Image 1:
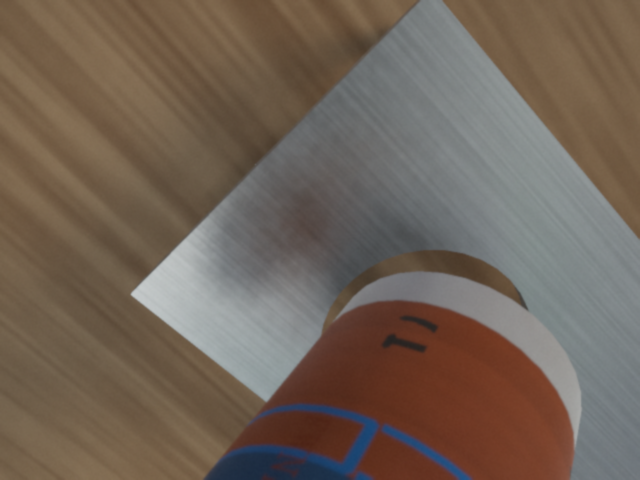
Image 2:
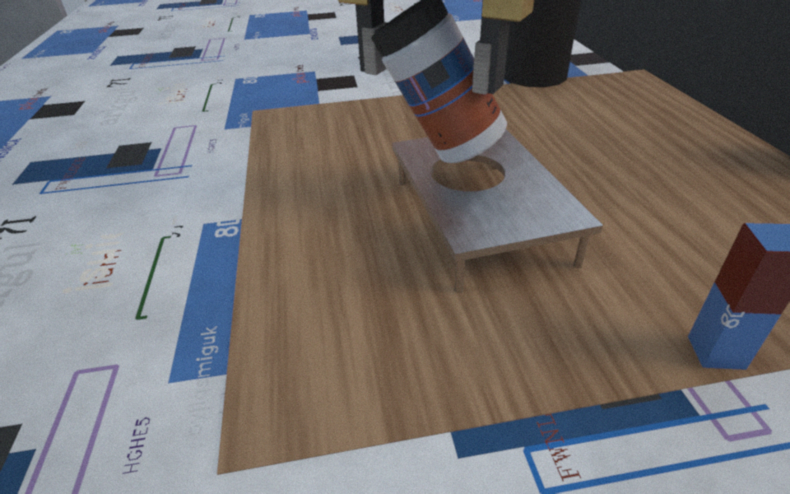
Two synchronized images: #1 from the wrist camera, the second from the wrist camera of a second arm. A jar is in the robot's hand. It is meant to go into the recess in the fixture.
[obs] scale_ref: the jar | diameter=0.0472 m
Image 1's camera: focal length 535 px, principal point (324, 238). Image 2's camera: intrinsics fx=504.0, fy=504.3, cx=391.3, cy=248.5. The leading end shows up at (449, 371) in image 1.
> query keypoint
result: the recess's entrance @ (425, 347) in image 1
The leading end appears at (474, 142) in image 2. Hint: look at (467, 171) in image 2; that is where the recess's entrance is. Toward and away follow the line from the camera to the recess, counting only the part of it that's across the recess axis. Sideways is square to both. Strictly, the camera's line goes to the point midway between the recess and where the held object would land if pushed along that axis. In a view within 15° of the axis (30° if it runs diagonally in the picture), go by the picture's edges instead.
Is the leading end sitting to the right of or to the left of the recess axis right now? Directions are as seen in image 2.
Right

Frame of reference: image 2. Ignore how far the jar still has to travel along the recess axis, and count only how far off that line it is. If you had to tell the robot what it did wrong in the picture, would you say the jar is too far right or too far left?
I'd say it's too far right.

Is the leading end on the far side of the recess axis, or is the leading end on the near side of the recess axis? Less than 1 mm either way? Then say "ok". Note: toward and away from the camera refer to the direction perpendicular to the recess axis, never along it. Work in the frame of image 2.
Far side

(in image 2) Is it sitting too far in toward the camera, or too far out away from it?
Too far out away from it

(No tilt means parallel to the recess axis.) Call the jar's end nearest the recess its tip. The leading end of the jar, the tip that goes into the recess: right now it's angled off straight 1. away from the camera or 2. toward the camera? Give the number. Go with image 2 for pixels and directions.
2

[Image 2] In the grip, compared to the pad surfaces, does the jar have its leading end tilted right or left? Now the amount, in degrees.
Right, 29 deg
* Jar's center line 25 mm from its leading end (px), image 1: (402, 471)
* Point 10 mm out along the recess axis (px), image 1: (434, 373)
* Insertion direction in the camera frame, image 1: [-0.01, -0.36, 0.93]
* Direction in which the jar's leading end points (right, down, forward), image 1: [0.48, -0.45, 0.75]
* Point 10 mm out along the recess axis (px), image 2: (468, 158)
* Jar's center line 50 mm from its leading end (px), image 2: (436, 74)
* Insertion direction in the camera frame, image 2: [0.04, 0.78, 0.62]
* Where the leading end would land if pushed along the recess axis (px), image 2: (472, 167)
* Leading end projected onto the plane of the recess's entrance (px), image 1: (430, 323)

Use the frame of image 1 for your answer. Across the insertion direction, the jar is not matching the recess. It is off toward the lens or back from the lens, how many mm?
Toward the lens, 6 mm.

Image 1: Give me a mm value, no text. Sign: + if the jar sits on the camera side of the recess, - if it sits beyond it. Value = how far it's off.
6
